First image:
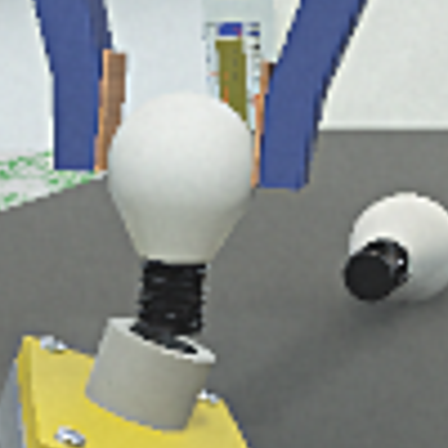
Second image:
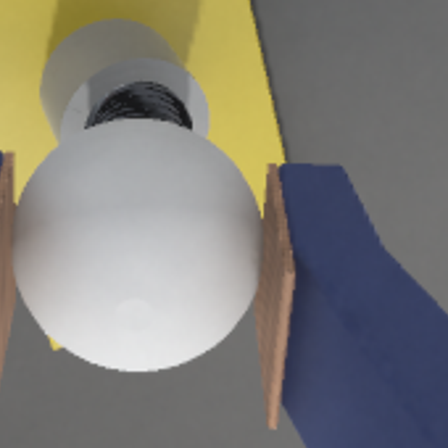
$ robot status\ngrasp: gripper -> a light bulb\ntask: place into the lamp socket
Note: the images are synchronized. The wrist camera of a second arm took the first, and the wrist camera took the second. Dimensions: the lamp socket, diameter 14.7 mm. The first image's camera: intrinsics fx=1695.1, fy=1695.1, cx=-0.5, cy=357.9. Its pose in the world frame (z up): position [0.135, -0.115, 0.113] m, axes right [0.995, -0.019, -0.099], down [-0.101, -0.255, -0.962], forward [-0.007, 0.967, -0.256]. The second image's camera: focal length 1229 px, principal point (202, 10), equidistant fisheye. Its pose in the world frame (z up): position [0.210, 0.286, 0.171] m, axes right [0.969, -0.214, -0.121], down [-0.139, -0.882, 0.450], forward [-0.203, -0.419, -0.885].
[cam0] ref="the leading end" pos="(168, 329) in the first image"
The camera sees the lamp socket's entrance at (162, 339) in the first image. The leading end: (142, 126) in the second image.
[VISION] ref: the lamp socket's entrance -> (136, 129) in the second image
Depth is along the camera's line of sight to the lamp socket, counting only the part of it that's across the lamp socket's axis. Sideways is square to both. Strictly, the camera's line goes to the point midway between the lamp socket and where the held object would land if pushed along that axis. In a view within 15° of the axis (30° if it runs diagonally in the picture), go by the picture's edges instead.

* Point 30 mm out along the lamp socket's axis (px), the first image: (218, 193)
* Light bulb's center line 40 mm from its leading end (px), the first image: (186, 122)
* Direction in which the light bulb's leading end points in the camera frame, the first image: [-0.07, 0.98, 0.17]
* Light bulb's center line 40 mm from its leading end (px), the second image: (135, 286)
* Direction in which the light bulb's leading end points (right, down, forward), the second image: [-0.03, -0.34, 0.94]
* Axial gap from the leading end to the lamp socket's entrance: 1.9 mm
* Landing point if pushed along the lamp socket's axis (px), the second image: (139, 120)
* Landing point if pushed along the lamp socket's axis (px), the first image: (165, 338)
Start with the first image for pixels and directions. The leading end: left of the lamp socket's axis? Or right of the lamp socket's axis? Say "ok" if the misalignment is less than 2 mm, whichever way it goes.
ok
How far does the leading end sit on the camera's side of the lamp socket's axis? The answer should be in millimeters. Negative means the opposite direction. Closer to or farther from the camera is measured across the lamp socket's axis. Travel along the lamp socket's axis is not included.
-1.3
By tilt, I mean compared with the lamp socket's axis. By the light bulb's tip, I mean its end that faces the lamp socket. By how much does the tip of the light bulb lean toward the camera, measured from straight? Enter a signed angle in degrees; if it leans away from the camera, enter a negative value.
2°
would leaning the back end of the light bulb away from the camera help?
no
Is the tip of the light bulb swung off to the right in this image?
Yes.
